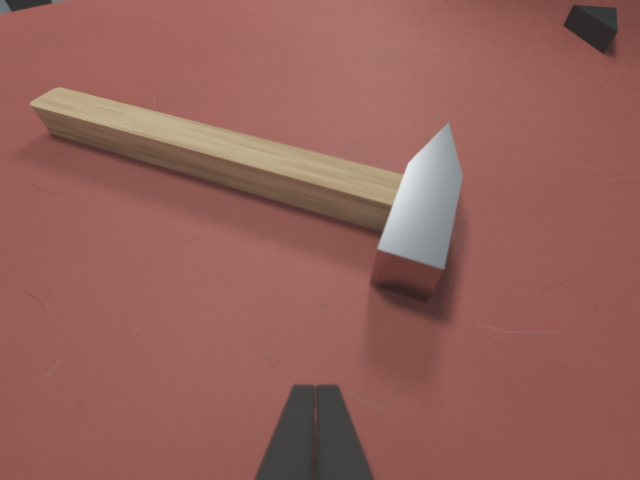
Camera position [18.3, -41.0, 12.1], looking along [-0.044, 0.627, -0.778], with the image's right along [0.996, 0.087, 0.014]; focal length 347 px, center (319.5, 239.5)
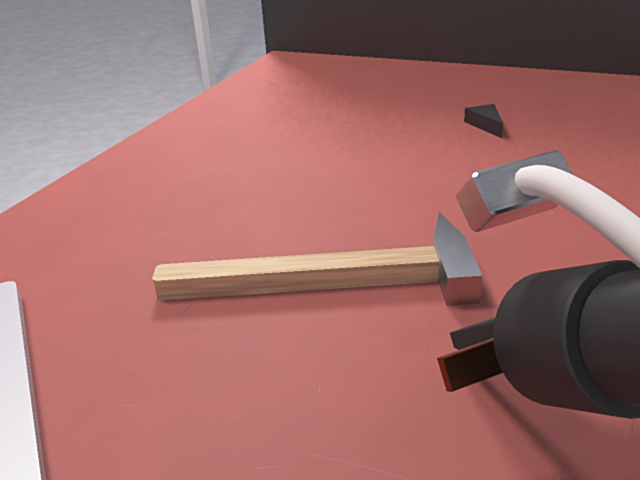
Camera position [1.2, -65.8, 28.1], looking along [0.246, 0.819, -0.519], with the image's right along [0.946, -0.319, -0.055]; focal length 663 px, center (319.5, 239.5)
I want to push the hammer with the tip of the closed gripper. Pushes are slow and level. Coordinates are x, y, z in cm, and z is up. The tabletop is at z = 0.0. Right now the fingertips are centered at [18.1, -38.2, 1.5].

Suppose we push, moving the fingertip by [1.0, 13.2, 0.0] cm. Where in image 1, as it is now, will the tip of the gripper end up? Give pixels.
[359, 131]

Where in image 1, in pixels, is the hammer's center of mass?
[388, 202]

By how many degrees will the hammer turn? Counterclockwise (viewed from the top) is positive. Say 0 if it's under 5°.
-44

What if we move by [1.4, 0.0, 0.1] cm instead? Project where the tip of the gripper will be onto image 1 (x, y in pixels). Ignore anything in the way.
[363, 400]
